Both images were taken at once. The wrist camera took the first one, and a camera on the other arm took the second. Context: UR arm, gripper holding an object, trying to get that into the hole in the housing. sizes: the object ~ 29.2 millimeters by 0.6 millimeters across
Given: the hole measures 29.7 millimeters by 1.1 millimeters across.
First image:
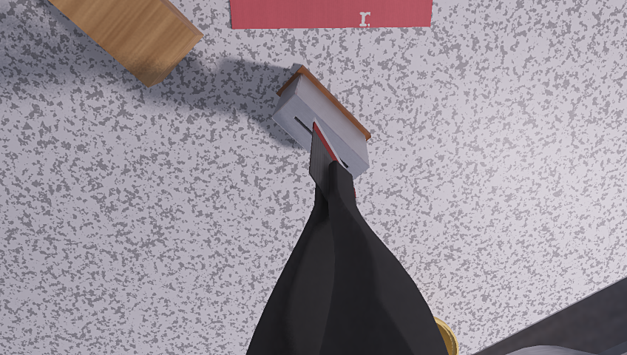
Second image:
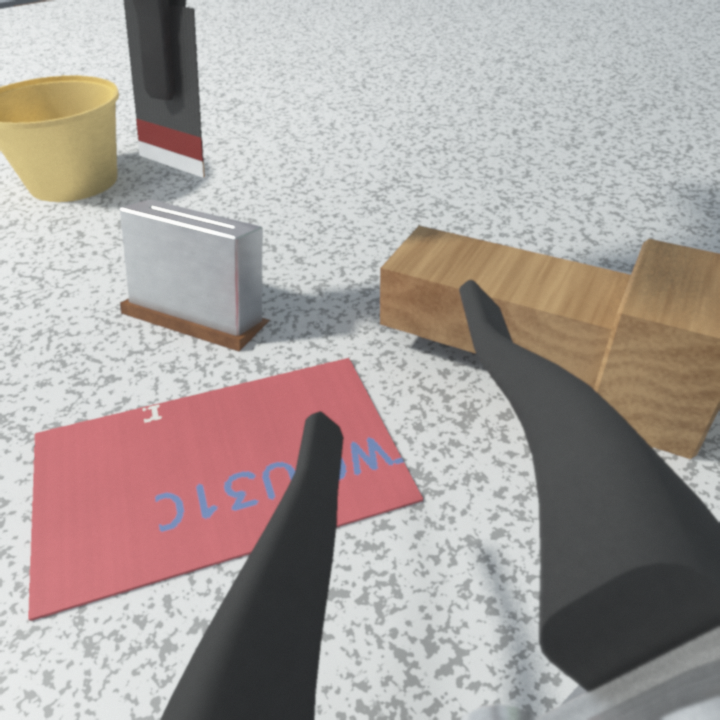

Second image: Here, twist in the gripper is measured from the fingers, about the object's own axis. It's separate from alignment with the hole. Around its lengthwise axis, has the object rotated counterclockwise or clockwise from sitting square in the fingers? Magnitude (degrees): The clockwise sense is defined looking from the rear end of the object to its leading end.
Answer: 15 degrees clockwise
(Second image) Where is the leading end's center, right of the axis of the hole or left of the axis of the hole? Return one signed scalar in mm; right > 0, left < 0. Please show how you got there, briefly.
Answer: Leading end at (170, 165), hole at (190, 217)
Gap along the axis ≈ 15.6 mm
Pushed straight in, it lands at (174, 221)
Its miss has a component of 16.7 px left
Scale that way ≈ 3.58 px/mm
Offset = 16.7 / 3.58 = 4.7 mm
Final answer: -4.7
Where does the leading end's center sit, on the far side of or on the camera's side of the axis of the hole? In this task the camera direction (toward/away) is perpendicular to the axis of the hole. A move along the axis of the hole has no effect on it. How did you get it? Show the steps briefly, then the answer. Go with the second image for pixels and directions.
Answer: The second image: leading end at (170, 165), hole at (190, 217)
The first image: leading end at (334, 152), hole at (322, 143)
Let g be the gap along the axis, d the offset away from the second image's camera, and s the offset to the right in the second image
s ≈ -4.7 mm
In the second image it looks 13.6 mm out along the axis: 0.96 g + 0.29 d = 13.6
In the first image it looks 2.6 mm out along the axis: 0.42 g + 0.91 d - 0.01 s = 2.6
Solving: g = 15.5 mm, d = -4.3 mm
Final answer: camera's side
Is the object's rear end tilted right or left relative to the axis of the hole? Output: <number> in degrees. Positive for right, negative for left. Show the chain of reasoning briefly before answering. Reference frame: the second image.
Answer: Leading end at (170, 165)
10 mm back along its center line: (167, 127)
If it were straight, that would be at (168, 127)
The difference has a component of 1.0 px left
At about 3.92 px/mm, that's 1.0 / 3.92 = 0.3 mm
Its rear end leans asin(0.3 / 10) = 2° that way, so its leading end points right
Final answer: -2
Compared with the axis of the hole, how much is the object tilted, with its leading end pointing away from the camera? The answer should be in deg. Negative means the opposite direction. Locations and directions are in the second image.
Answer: 1
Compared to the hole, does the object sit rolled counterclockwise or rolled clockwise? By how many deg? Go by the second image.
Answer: 15 degrees clockwise
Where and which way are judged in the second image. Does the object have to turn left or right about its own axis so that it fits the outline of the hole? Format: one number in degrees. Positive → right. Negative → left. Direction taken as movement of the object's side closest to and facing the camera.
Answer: 15
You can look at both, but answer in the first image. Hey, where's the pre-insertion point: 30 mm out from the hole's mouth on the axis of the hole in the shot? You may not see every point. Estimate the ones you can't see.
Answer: (318, 182)
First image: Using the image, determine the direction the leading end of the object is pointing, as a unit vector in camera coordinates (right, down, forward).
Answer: [0.03, -0.49, 0.87]
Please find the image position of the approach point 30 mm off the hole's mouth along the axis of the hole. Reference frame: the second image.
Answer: (185, 108)
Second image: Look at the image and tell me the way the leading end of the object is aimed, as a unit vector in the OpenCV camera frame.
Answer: [-0.07, 0.86, 0.51]
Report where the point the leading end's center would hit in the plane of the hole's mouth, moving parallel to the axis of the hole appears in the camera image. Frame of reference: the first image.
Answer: (335, 134)
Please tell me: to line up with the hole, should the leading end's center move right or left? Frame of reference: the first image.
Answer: left
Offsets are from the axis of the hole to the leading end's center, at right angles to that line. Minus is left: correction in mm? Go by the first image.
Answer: -4.9 mm
